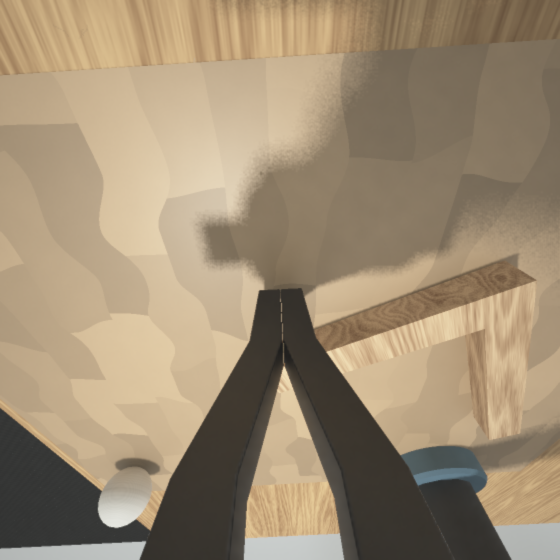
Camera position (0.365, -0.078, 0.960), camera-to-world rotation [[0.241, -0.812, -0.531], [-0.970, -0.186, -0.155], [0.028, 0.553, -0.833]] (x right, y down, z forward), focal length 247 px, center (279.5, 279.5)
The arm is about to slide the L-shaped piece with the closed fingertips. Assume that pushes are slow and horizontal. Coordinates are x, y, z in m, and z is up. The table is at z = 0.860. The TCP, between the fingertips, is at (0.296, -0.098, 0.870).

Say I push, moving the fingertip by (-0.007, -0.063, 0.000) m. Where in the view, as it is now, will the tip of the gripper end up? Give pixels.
(396, 334)

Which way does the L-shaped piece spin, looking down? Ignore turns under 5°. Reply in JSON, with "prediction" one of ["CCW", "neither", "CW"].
{"prediction": "neither"}
